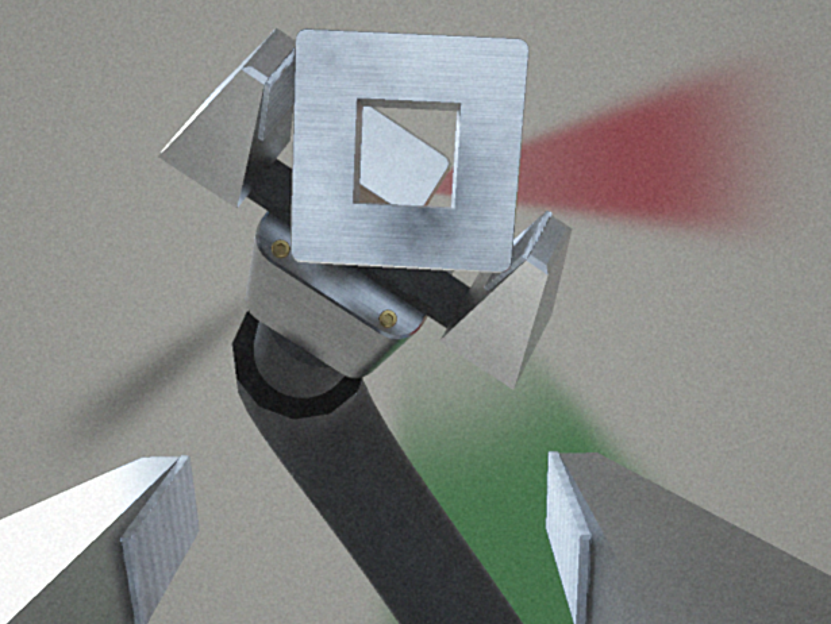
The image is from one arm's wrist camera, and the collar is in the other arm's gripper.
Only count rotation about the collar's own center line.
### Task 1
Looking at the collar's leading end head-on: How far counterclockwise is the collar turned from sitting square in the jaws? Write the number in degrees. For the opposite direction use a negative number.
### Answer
30

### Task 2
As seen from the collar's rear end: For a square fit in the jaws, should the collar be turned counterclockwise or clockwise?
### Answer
counterclockwise

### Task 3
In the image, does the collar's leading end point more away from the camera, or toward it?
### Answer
toward
